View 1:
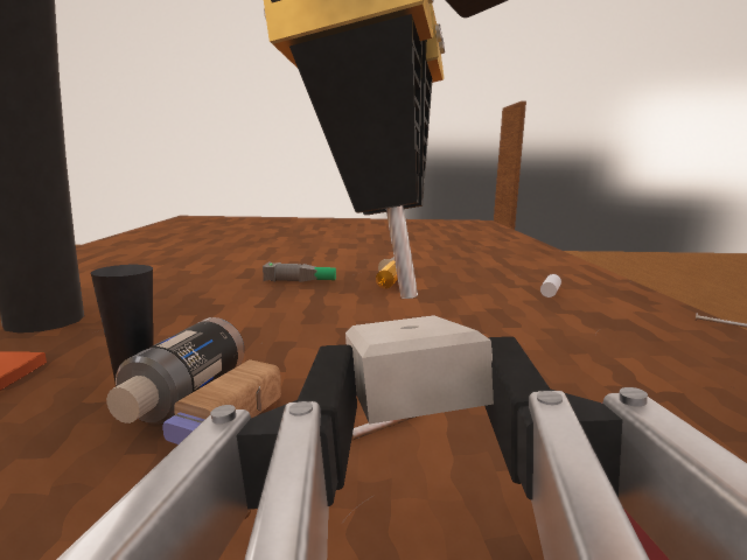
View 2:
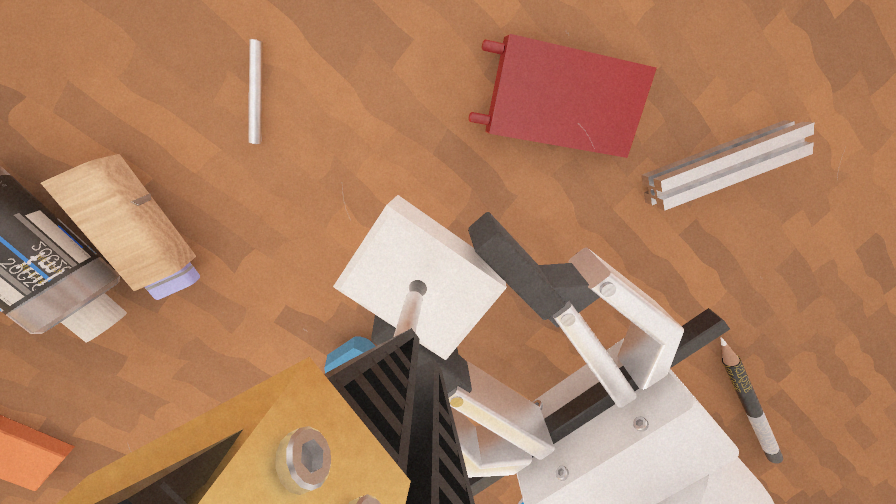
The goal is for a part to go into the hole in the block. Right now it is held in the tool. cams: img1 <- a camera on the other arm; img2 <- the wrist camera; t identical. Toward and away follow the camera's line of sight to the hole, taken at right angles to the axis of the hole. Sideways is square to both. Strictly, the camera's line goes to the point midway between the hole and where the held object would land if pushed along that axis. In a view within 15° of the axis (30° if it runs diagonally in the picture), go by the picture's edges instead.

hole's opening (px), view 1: (409, 327)
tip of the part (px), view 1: (409, 297)
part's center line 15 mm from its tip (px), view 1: (400, 242)
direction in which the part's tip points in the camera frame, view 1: [0.17, 0.98, 0.13]
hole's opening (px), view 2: (417, 288)
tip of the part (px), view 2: (414, 298)
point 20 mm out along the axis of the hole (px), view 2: (404, 322)
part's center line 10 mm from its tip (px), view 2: (408, 320)
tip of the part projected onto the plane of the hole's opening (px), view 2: (419, 285)
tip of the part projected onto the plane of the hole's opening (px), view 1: (412, 327)

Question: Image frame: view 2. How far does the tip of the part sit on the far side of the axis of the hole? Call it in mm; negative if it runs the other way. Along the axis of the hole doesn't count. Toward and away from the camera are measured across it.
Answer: -1

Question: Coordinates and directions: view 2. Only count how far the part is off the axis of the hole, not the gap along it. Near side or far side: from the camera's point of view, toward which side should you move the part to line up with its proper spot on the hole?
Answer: Far side

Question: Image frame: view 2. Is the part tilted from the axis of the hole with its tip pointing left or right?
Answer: left

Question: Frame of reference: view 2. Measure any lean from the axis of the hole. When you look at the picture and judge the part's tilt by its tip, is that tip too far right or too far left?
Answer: The tip is too far left.

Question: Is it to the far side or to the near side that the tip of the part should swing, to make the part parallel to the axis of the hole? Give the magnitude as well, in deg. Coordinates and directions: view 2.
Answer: far side, 6°

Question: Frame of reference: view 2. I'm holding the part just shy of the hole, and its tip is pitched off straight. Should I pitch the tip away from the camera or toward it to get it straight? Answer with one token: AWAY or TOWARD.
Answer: AWAY

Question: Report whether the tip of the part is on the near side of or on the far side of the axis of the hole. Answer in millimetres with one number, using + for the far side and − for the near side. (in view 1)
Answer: 0
